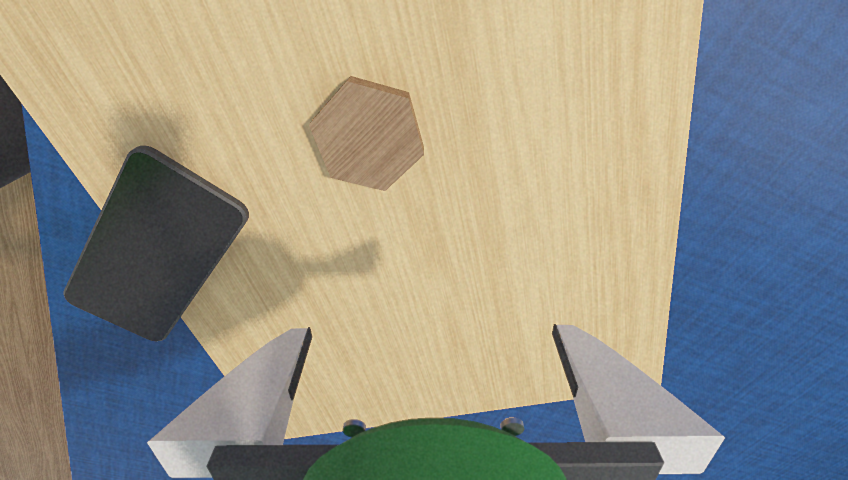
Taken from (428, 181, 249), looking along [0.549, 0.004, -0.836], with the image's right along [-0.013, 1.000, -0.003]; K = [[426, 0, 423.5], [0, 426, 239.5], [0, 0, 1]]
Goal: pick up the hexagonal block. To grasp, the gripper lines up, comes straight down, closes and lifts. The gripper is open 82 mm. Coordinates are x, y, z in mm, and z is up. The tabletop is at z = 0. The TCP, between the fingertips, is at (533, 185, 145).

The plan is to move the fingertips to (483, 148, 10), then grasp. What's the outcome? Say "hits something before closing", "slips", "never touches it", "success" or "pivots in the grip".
slips

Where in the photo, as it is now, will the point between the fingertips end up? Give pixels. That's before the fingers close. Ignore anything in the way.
(362, 81)

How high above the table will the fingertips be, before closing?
10 mm
